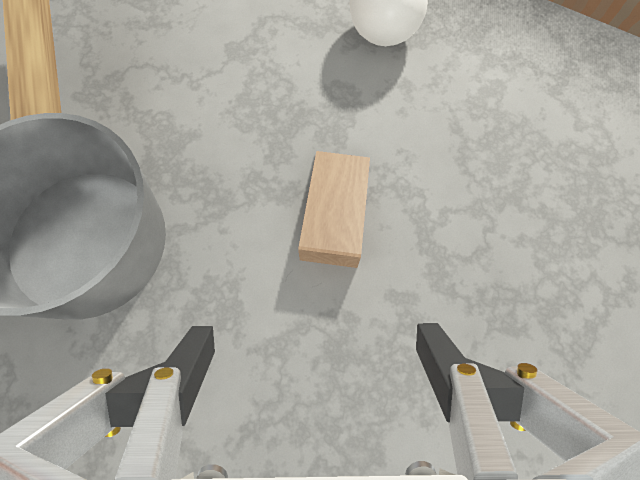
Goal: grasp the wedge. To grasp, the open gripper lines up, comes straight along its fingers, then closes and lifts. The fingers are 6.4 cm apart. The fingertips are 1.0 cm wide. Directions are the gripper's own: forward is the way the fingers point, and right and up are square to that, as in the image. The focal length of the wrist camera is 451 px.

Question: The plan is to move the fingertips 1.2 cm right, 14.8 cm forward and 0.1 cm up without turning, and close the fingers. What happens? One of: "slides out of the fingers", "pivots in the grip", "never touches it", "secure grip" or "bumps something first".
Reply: secure grip

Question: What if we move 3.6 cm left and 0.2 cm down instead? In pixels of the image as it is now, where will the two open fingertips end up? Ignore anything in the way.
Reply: (99, 345) and (302, 343)

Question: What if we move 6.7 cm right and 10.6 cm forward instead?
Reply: (378, 241) and (495, 240)

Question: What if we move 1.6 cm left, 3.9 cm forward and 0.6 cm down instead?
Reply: (194, 305) and (353, 303)

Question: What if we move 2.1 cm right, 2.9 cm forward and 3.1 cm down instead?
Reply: (287, 371) and (447, 369)
